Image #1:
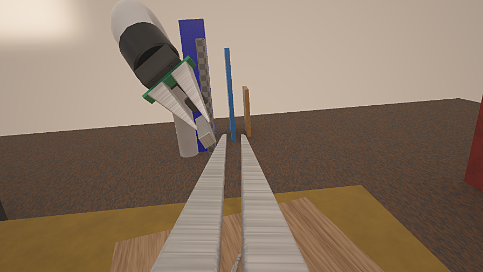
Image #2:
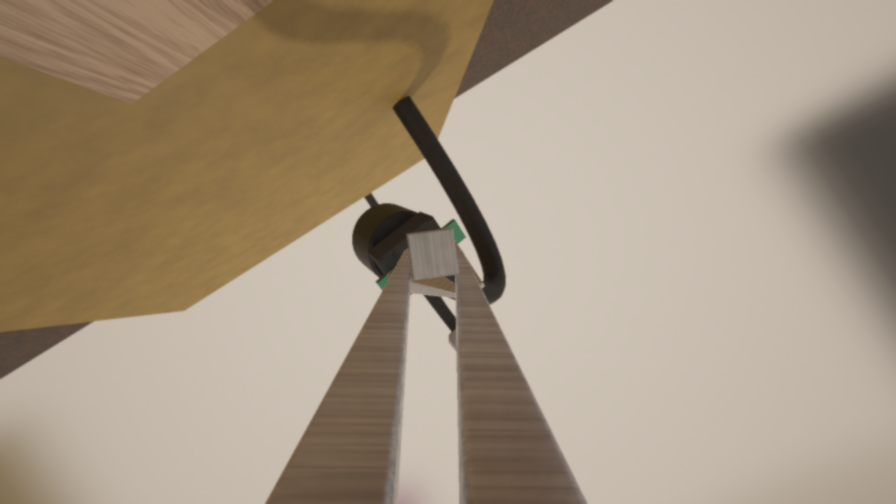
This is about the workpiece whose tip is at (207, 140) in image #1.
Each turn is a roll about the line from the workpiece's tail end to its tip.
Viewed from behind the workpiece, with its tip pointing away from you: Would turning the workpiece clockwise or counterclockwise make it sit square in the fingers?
clockwise
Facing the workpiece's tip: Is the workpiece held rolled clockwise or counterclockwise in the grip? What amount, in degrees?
9° clockwise
